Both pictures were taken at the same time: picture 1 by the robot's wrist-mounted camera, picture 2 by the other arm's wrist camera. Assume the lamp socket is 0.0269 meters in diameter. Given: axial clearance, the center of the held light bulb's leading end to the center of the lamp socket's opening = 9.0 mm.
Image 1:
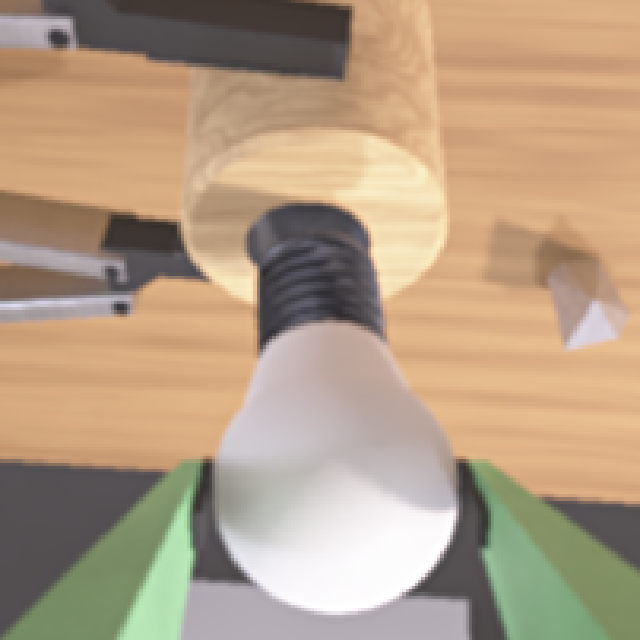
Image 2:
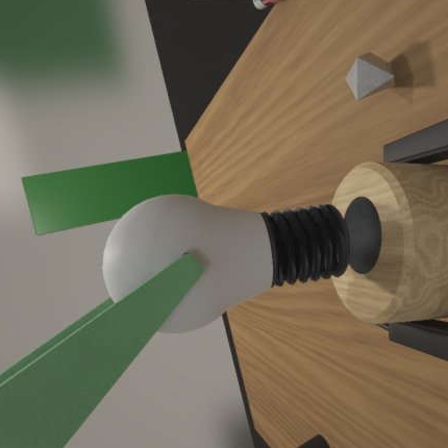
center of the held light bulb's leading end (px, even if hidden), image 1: [315, 274]
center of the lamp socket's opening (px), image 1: [308, 246]
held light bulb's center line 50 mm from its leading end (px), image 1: [333, 470]
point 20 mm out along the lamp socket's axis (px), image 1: [308, 321]
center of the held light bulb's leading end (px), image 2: [334, 239]
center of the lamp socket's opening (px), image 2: [360, 235]
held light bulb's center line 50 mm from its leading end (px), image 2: [188, 261]
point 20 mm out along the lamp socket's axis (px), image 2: [306, 236]
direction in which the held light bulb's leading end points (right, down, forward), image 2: [0.97, -0.14, 0.22]
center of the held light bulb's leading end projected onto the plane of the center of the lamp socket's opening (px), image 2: [358, 239]
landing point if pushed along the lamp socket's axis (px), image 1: [315, 241]

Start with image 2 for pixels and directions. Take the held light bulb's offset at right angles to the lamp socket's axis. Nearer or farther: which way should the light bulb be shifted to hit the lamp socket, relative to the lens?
Nearer

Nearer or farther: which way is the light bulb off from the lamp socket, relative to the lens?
Farther

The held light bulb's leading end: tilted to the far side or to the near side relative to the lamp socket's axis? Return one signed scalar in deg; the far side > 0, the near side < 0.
-3

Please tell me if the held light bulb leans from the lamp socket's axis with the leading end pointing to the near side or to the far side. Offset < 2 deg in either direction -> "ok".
near side

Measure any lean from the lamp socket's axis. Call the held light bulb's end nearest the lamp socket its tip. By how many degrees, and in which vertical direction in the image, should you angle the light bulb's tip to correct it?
7° down
